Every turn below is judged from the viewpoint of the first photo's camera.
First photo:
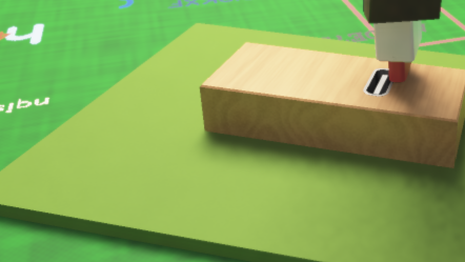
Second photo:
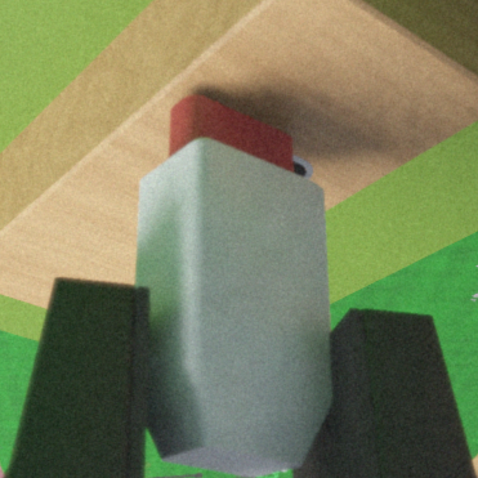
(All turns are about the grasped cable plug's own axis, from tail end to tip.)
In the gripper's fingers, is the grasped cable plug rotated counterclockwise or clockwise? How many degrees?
24° clockwise
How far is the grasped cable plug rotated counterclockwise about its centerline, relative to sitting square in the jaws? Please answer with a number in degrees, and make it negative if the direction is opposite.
-24
